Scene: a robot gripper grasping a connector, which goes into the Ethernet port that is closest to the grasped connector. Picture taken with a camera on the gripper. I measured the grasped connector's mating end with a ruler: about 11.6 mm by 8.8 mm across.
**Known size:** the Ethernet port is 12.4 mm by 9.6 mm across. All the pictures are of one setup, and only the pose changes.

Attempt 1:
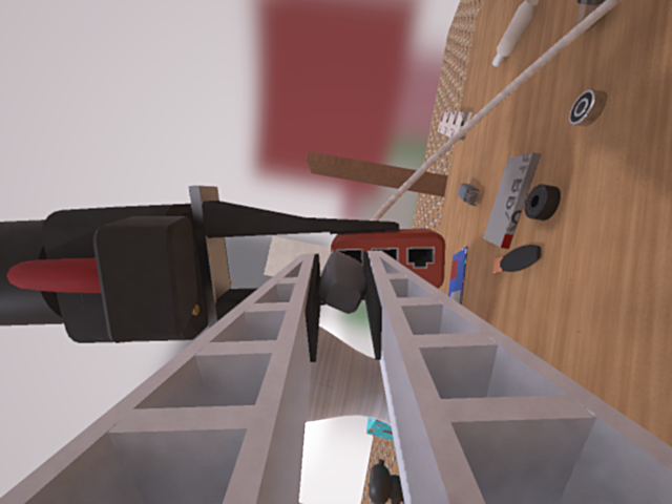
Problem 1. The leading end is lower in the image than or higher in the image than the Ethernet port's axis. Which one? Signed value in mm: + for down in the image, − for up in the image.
-2

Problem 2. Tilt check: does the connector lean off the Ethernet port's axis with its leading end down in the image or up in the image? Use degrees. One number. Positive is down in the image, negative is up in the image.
-1

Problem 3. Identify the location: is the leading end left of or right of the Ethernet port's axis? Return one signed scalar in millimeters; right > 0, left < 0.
-3

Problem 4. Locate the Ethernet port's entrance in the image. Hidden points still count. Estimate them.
(349, 257)

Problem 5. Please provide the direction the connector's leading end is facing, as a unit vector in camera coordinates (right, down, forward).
[0.01, -0.22, 0.97]

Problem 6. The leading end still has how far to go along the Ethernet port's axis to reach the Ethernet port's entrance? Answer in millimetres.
Unclear from nearly end-on: about 6 to 21 mm. A side view would help.

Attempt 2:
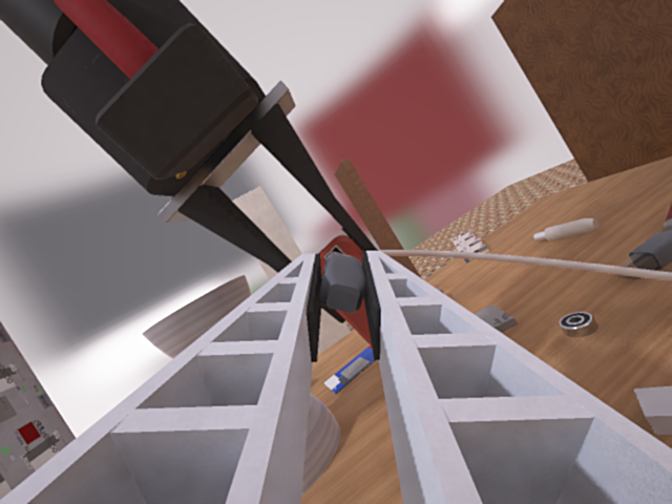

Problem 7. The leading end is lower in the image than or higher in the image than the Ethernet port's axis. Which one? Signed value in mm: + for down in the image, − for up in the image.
-1

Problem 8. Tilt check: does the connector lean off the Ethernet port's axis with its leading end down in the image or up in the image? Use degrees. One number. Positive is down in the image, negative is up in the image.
-8

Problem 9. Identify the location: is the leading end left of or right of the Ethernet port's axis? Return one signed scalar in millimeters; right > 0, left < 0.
1

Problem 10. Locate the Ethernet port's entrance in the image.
(339, 260)

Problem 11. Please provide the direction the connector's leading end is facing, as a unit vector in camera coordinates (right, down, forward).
[0.01, -0.22, 0.97]

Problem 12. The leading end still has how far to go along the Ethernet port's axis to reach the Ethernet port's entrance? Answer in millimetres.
Unclear from nearly end-on: about 1 to 16 mm. A side view would help.

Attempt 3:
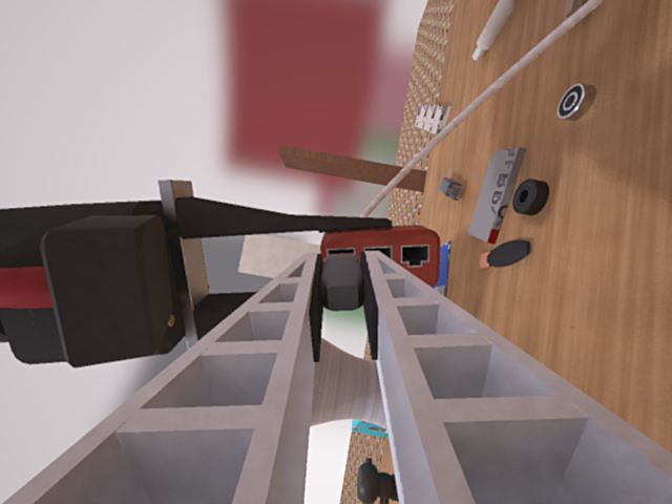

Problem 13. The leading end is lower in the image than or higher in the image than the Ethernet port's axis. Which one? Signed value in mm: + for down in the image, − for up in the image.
0

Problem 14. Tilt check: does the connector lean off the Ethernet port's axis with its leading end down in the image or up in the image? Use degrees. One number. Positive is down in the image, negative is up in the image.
0

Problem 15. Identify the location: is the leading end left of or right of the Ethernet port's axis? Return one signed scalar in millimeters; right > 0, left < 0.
0

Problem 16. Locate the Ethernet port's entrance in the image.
(341, 256)

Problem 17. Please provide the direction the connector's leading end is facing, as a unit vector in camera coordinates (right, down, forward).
[0.01, -0.22, 0.97]

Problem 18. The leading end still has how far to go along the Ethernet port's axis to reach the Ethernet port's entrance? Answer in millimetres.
Unclear from nearly end-on: about 0 to 12 mm. A side view would help.

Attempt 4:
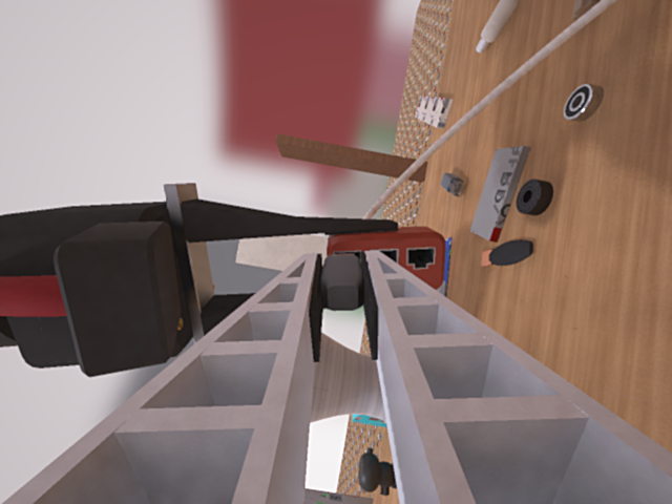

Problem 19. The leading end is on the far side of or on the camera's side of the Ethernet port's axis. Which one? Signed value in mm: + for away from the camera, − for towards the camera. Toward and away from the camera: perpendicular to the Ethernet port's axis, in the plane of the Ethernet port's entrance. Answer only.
-2

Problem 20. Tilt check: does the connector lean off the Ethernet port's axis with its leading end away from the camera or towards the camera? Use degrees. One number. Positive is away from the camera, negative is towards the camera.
2

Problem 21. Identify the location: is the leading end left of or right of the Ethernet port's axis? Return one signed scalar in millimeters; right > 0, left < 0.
-3

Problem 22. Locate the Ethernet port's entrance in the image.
(347, 259)

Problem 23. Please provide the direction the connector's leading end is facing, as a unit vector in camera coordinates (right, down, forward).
[0.01, -0.22, 0.97]

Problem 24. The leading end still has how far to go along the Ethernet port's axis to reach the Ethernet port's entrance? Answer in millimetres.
7 mm

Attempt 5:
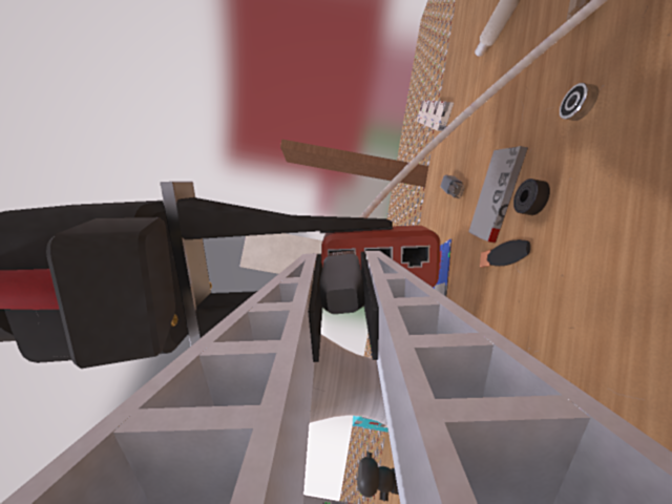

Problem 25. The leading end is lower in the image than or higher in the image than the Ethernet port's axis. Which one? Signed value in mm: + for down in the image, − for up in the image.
-2

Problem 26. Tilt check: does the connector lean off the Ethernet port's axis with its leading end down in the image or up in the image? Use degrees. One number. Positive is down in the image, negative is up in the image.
-2

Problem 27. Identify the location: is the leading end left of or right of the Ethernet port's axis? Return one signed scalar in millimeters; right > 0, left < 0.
0

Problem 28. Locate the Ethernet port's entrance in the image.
(341, 257)

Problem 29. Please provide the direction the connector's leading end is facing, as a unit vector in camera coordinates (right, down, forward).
[0.02, -0.27, 0.96]

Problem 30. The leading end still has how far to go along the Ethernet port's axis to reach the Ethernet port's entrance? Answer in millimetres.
8 mm

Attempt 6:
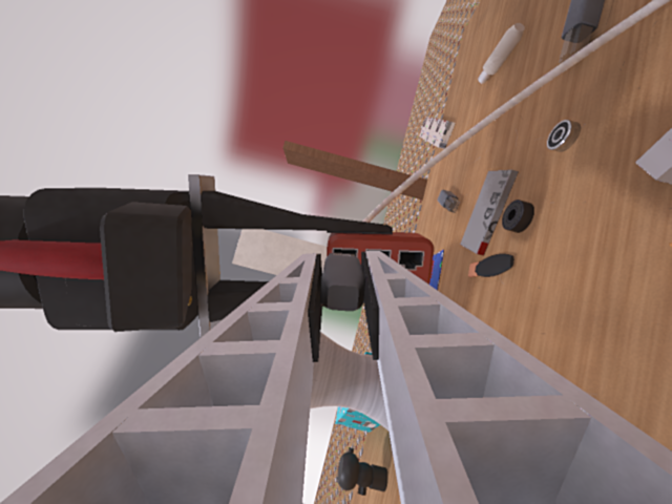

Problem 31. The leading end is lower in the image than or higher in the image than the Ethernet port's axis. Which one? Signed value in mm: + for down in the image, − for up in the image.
-3

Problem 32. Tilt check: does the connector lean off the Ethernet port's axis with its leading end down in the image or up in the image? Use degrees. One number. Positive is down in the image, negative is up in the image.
0

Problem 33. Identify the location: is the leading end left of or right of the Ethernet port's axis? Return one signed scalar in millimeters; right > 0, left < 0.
-2

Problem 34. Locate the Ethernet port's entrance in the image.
(344, 255)

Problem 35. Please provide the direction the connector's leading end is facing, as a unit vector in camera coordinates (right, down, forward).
[0.01, -0.22, 0.97]

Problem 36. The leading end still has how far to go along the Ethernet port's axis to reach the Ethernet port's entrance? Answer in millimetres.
Unclear from nearly end-on: about 11 to 28 mm. A side view would help.

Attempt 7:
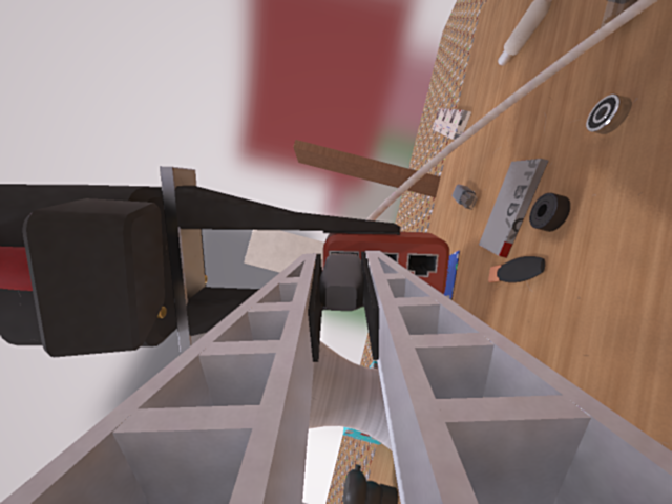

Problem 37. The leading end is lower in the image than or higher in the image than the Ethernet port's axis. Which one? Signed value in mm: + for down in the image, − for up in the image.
0

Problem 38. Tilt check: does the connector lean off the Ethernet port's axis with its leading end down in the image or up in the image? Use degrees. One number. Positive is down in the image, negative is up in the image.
0

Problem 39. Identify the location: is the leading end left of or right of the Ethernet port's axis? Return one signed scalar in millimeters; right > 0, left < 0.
0

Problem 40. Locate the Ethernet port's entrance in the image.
(344, 260)

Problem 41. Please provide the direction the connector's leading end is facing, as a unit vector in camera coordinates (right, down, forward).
[0.05, -0.23, 0.97]

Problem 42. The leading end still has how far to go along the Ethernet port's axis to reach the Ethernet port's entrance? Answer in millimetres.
Unclear from nearly end-on: about 0 to 5 mm. A side view would help.
